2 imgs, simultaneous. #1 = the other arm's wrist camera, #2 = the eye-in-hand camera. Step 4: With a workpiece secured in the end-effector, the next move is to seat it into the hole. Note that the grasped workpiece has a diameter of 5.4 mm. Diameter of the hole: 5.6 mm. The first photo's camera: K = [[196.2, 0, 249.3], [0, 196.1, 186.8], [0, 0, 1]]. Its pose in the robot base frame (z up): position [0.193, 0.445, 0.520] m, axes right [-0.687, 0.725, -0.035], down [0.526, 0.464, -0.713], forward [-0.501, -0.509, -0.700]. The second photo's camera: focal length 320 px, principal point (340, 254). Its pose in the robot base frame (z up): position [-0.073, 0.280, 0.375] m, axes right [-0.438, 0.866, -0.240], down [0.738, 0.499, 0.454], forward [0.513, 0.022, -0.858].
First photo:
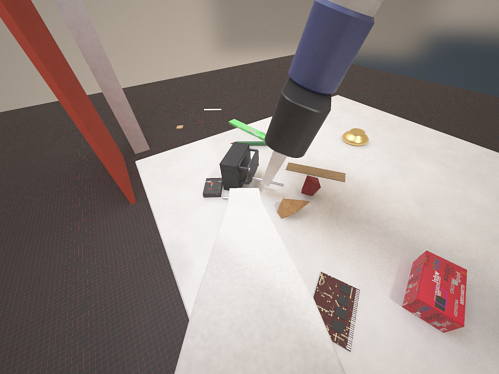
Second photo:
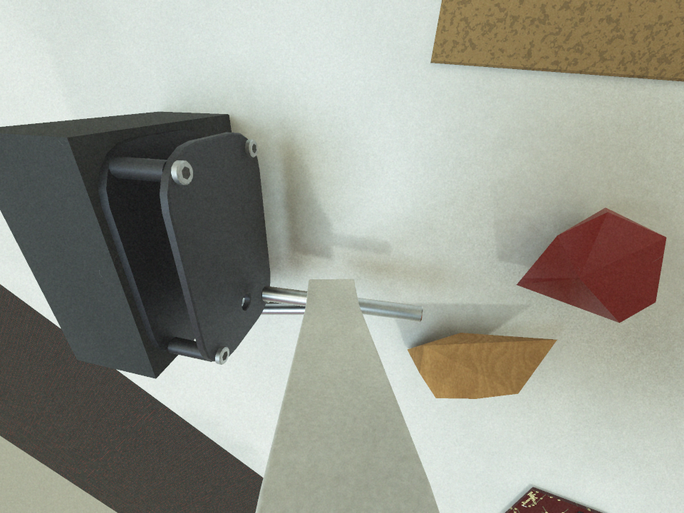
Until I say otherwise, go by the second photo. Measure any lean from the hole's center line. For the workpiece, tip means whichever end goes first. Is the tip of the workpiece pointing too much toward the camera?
Yes
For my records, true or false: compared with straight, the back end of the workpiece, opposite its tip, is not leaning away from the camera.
False
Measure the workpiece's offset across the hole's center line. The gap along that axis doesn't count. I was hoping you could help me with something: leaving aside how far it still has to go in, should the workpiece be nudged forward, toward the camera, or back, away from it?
forward
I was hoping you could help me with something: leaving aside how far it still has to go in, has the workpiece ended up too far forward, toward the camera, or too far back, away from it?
back
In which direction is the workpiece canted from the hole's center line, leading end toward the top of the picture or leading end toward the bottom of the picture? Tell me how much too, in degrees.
2° down
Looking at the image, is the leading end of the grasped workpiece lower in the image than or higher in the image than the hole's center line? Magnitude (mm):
4 mm higher
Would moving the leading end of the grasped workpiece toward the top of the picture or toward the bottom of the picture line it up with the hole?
down
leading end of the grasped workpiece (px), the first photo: (252, 178)
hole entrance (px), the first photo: (250, 174)
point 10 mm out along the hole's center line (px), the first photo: (256, 175)
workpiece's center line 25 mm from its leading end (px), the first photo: (266, 181)
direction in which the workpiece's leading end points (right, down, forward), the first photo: [-0.95, -0.24, 0.20]
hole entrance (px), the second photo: (246, 301)
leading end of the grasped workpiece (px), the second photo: (264, 293)
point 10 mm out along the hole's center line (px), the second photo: (273, 306)
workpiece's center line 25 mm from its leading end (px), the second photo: (332, 302)
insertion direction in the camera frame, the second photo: [-0.97, -0.12, 0.21]
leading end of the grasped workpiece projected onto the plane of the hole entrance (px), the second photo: (255, 291)
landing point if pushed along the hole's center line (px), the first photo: (250, 177)
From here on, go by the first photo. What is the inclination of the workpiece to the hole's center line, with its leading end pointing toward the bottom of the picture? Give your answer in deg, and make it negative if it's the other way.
-3
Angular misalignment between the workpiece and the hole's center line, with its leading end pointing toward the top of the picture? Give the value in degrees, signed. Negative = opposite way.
3
